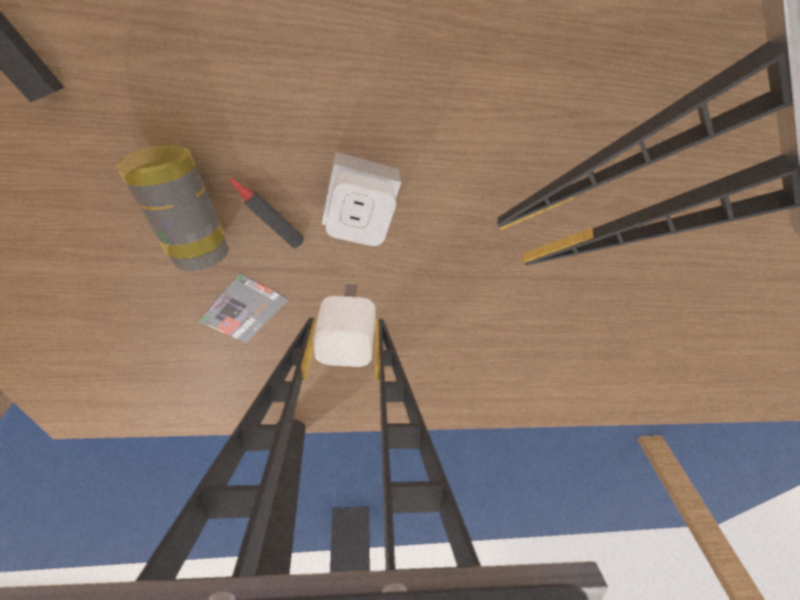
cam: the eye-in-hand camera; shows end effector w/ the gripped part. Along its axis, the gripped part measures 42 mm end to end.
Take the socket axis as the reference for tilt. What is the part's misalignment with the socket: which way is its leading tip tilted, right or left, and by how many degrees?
Right, 5 degrees
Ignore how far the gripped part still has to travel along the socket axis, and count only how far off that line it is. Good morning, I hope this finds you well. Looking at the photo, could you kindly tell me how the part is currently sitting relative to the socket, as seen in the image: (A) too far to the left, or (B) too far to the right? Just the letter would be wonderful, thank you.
A
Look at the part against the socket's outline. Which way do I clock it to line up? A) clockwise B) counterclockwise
A
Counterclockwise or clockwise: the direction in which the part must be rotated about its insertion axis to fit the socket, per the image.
clockwise
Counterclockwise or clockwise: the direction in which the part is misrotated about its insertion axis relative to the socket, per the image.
counterclockwise
